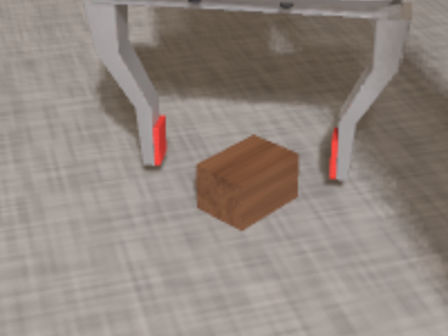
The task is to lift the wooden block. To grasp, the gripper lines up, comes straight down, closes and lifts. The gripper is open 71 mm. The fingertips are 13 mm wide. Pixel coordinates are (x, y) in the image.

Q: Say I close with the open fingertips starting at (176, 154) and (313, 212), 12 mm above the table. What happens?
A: It's held firmly, and lifts cleanly.
